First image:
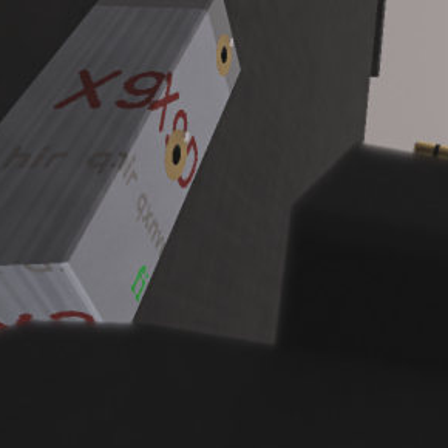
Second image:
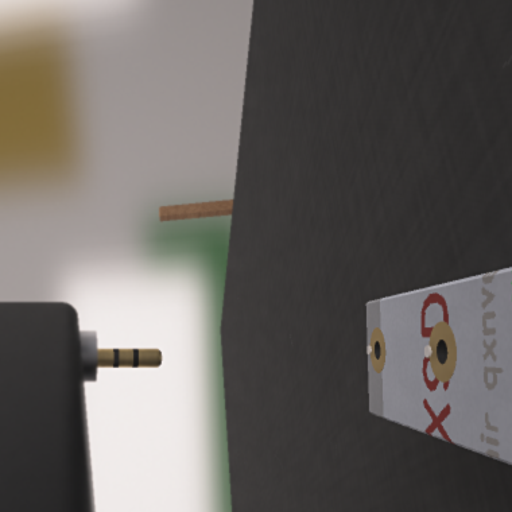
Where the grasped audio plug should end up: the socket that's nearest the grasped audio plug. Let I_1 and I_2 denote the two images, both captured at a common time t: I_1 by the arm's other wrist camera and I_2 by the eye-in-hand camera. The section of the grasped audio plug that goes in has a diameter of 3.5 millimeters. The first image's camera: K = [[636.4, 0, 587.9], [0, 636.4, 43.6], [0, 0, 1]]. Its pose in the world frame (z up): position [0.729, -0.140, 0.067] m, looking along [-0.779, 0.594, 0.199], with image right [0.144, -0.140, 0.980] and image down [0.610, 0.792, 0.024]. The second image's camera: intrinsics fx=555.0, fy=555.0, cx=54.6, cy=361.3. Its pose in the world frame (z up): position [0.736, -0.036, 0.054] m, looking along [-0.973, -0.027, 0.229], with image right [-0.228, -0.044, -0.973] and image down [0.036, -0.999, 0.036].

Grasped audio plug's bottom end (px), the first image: x=414, y=148
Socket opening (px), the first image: x=176, y=154
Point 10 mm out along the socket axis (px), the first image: x=232, y=154
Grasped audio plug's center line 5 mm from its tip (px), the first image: x=438, y=153
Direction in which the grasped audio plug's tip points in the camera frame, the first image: [-0.98, -0.19, -0.05]
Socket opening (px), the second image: x=442, y=351
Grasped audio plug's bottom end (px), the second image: x=160, y=357
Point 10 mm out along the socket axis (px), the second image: x=373, y=354
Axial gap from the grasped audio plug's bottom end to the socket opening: 44.3 mm
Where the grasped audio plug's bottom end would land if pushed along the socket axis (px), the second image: x=437, y=347
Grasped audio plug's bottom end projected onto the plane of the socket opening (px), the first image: x=180, y=150
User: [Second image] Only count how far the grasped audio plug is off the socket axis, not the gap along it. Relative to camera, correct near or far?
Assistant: Near
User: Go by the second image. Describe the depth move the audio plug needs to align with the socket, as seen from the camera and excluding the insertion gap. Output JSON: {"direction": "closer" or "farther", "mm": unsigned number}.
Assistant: {"direction": "closer", "mm": 1.7}
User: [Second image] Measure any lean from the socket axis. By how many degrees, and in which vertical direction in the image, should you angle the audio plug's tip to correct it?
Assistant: 2° up
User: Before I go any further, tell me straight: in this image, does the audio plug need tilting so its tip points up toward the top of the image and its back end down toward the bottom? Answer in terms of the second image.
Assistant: Yes
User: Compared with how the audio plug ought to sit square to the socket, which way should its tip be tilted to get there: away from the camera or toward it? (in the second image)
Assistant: Toward it
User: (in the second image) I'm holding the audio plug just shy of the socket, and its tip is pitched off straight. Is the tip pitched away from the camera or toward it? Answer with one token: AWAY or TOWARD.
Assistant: AWAY
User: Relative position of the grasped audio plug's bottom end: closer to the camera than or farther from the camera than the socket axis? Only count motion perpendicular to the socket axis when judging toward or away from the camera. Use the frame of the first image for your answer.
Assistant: Farther
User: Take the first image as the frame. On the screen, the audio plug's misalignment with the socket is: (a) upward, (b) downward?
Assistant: (a) upward
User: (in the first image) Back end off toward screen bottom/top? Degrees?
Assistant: Toward screen bottom, 11°
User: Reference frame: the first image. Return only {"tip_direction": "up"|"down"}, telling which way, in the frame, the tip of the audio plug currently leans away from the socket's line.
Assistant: {"tip_direction": "up"}
